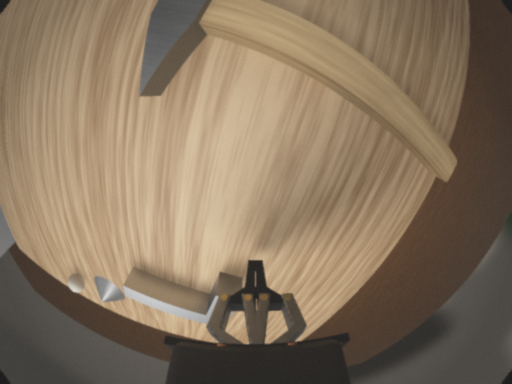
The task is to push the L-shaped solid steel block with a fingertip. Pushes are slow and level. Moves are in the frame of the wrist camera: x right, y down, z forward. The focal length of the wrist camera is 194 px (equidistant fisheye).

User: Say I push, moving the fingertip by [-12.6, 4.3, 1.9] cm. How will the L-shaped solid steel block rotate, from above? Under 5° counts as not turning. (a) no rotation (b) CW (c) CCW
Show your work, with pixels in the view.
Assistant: The push goes from [255, 264] to [138, 285].
In the view, it goes mostly left.
The center of mass is at [188, 299].
The push's line passes above the center of mass.
Pushing left, above the center of mass, turns it counterclockwise.
Answer: c
